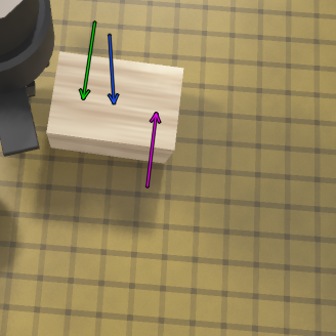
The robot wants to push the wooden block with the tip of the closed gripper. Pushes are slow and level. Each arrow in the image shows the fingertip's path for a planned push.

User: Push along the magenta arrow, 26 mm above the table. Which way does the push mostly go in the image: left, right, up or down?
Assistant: up

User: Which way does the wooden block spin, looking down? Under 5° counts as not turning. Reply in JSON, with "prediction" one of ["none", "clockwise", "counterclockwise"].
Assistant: {"prediction": "counterclockwise"}
